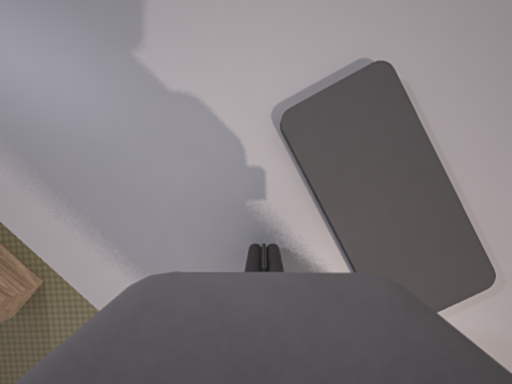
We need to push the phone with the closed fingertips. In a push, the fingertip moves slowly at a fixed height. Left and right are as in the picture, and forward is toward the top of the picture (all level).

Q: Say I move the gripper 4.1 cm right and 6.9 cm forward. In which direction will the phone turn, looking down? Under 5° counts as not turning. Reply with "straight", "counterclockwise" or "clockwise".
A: clockwise

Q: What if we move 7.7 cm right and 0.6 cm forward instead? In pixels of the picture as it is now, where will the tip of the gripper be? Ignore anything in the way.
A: (396, 250)
